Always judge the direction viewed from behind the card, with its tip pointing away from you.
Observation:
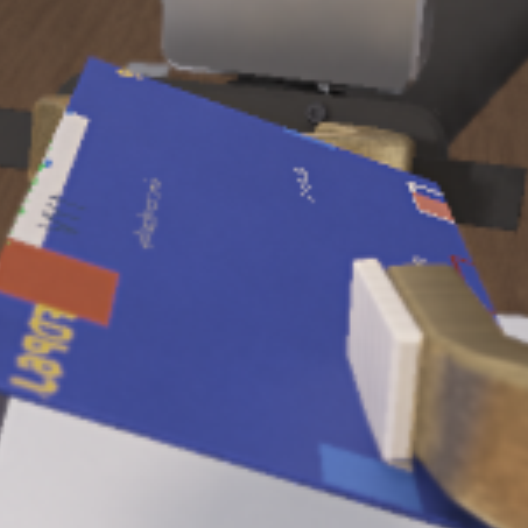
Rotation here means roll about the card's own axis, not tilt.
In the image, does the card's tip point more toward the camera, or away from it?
away
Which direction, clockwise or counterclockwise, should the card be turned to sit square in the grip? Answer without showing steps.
counterclockwise
